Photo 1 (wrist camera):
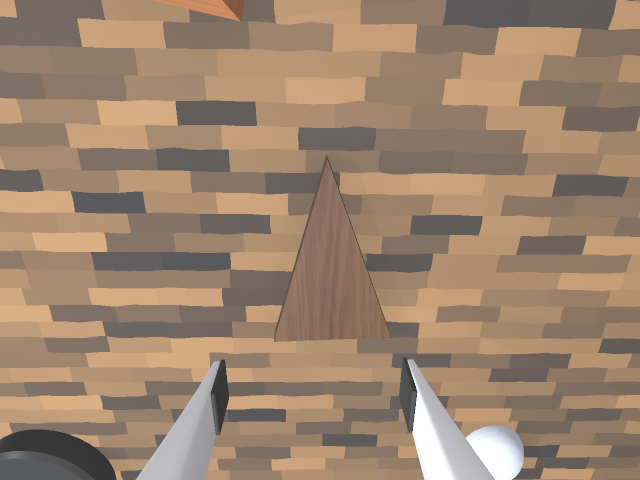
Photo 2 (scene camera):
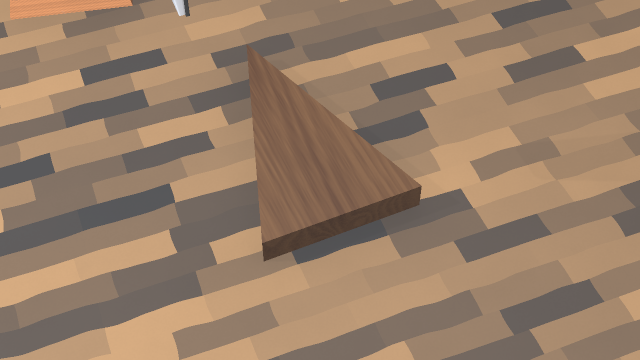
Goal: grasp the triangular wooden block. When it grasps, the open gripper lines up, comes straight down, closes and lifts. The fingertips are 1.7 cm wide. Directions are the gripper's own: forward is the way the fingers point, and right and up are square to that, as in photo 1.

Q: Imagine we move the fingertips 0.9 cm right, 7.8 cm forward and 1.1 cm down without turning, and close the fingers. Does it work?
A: No.
